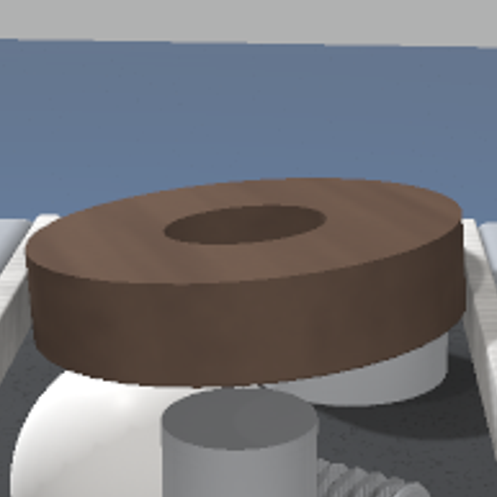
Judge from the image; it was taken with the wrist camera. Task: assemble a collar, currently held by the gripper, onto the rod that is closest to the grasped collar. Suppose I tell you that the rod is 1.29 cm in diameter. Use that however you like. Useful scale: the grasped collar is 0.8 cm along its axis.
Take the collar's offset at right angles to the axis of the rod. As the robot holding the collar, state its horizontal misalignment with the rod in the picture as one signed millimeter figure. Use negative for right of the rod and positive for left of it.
-1.1 mm
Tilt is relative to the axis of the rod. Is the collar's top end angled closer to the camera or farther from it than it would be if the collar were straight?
It's angled farther from the camera.
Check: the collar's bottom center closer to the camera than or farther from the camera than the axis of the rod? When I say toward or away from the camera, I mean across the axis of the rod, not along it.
farther
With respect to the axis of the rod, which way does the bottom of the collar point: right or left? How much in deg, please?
right, 4 degrees
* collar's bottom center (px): [252, 316]
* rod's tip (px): [239, 417]
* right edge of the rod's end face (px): [317, 415]
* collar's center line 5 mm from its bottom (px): [248, 257]
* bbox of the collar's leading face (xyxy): [34, 260, 467, 389]
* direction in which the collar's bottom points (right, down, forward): [0.06, 0.98, 0.17]
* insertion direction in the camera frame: [-0.01, 0.97, 0.23]
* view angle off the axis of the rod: 66 degrees
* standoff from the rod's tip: 8.3 mm
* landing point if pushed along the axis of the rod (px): [252, 409]
